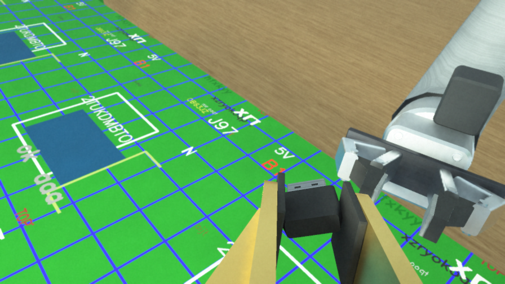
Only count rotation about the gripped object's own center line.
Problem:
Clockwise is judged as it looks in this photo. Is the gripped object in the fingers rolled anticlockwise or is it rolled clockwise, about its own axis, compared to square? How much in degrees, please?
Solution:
Anticlockwise, 19 degrees
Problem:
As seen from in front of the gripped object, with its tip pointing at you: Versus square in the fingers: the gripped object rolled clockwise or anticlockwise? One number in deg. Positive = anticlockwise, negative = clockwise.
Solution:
-19
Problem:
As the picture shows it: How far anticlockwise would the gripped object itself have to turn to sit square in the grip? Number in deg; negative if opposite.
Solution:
-19
